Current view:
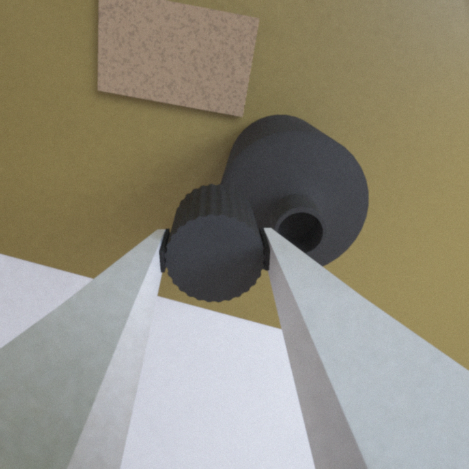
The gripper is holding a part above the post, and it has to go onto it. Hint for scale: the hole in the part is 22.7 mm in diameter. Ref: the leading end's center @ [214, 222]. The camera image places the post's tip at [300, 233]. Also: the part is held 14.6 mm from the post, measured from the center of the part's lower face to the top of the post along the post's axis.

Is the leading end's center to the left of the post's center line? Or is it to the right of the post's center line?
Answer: Left

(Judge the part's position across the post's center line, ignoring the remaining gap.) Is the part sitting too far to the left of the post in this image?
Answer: Yes

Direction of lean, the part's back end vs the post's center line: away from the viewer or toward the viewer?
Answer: Away

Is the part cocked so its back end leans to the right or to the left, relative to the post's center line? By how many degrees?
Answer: Right, 6 degrees

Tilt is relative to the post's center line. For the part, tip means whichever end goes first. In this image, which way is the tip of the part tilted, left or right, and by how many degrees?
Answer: Left, 6 degrees

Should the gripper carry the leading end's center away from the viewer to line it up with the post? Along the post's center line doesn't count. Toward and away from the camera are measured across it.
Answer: Yes

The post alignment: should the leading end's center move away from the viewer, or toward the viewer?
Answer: Away

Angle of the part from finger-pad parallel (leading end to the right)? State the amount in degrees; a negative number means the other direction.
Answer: 0
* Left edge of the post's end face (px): [273, 235]
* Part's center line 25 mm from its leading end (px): [215, 257]
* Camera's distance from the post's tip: 13.6 cm
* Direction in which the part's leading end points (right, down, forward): [-0.06, -0.41, 0.91]
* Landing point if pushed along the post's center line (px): [218, 208]
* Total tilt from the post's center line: 6 degrees
